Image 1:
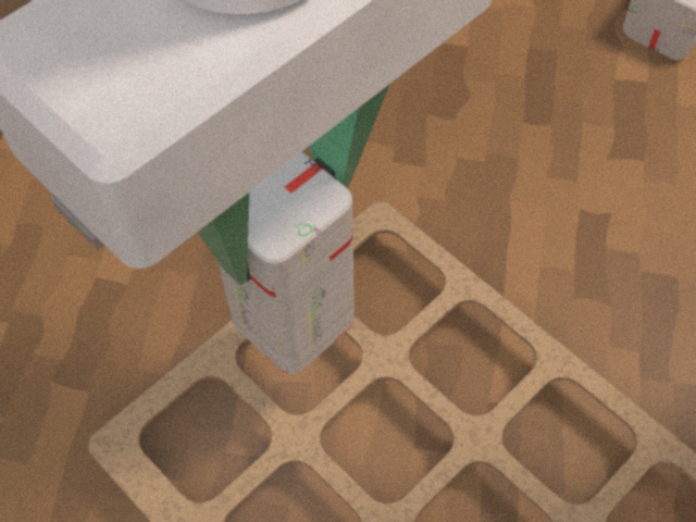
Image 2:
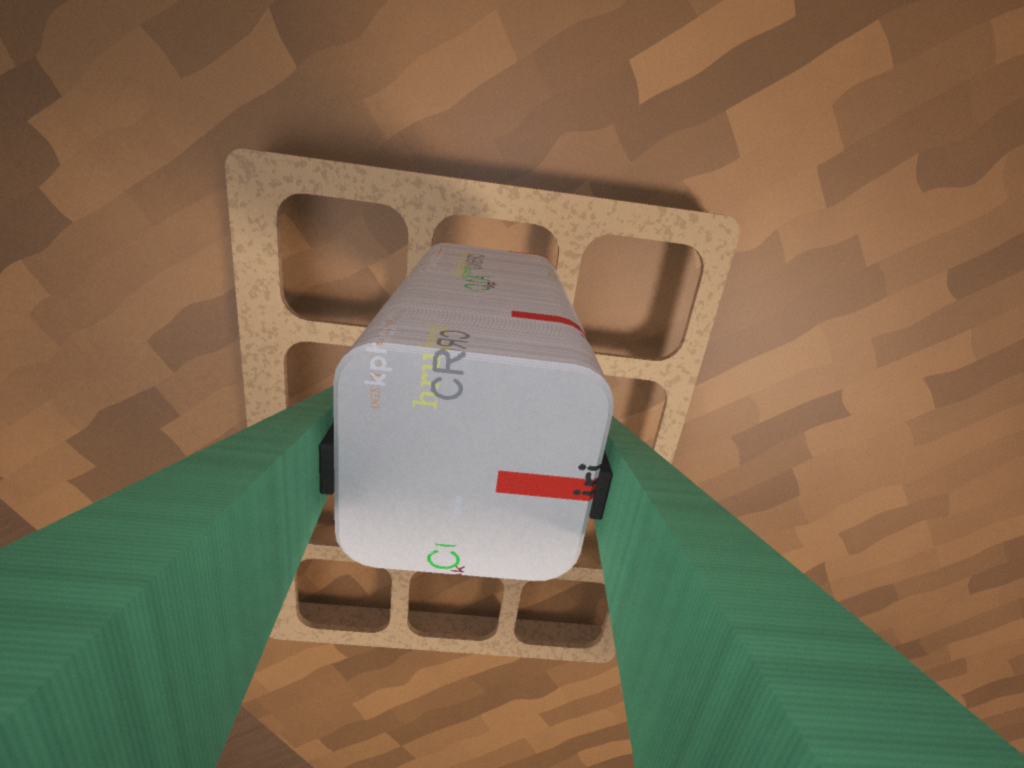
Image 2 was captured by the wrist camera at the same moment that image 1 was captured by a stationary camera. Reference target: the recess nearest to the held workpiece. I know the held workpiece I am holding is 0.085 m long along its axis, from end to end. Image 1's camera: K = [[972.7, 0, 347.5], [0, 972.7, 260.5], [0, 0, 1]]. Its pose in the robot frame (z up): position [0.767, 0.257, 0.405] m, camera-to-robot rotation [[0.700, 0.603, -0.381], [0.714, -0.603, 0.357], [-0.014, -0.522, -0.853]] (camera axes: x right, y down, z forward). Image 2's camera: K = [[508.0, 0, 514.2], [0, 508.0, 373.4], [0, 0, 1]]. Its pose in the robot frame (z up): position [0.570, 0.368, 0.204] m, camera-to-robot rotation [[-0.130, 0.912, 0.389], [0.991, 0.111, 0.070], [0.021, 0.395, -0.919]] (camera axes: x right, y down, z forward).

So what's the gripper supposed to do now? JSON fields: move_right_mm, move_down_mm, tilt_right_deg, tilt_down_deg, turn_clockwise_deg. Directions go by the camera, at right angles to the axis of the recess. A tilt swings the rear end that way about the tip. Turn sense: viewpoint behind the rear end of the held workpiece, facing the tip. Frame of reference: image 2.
{"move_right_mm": 1.2, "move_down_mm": -0.6, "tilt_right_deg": 0, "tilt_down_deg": 0, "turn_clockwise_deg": 0}
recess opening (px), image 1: [299, 355]
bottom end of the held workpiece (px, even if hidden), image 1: [293, 318]
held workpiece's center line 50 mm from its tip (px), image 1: [284, 253]
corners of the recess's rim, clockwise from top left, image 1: [226, 355], [301, 291], [372, 355], [296, 424]
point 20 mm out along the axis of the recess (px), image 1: [296, 334]
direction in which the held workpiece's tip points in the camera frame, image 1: [0.01, 0.52, 0.85]
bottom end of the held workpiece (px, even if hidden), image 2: [485, 313]
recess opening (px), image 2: [491, 283]
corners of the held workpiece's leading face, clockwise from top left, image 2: [427, 242], [556, 259], [537, 376], [419, 363]
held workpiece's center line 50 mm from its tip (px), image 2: [477, 381]
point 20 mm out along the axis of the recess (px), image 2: [490, 297]
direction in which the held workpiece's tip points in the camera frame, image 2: [-0.02, -0.39, 0.92]
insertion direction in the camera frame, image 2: [-0.02, -0.39, 0.92]
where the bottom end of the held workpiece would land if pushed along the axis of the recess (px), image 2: [488, 285]
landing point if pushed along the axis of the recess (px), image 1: [298, 358]
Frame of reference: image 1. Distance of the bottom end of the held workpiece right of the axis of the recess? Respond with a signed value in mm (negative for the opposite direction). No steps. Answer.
-0.4
